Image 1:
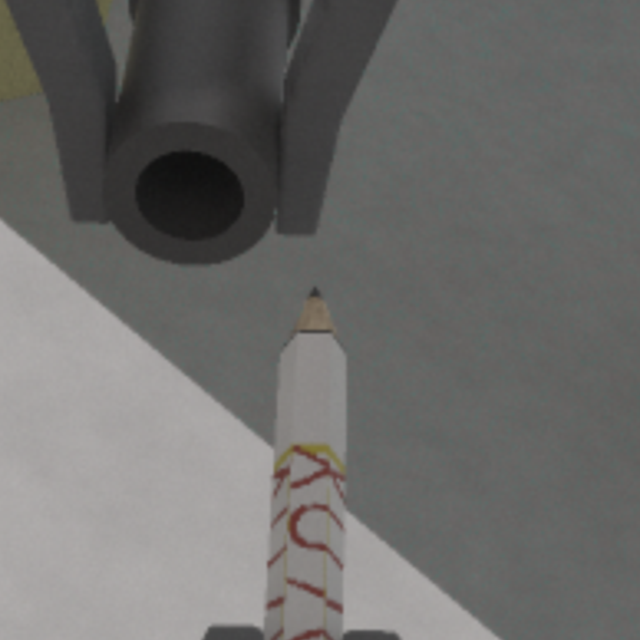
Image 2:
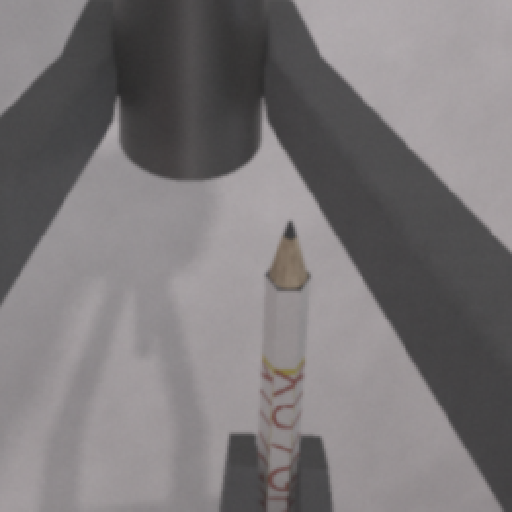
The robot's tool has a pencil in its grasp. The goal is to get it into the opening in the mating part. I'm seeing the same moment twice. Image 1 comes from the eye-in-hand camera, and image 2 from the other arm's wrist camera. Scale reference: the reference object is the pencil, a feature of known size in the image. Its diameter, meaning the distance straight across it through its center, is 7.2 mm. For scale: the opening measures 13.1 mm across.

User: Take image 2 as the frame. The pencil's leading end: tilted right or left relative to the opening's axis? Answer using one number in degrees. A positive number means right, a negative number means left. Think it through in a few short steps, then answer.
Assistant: Leading end at (290,221)
50 mm back along its center line: (278,446)
If it were straight, that would be at (278,446)
The difference has a component of 0.0 px left
At about 5.72 px/mm, that's 0.0 / 5.72 = 0.0 mm
Its back end leans asin(0.0 / 50) = 0° that way
=> 0
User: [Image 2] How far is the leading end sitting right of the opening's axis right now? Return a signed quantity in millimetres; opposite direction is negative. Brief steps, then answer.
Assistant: Leading end at (290,221), opening at (190,134)
Gap along the axis ≈ 16.1 mm
Pushed straight in, it lands at (295,135)
Its miss has a component of 105.0 px right
Scale that way ≈ 6.79 px/mm
Offset = 105.0 / 6.79 = 15.5 mm
=> 15.5
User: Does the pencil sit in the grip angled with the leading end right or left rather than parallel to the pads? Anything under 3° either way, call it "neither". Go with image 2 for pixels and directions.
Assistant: neither
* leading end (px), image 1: (315,289)
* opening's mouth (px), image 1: (189,196)
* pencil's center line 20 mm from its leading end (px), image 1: (311,412)
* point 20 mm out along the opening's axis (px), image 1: (175,304)
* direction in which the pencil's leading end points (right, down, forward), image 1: [0.04, -0.72, 0.69]
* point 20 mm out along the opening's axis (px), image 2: (190,240)
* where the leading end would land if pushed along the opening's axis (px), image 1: (318,203)
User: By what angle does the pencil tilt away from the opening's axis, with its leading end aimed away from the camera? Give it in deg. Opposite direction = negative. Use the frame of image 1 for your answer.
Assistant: 0
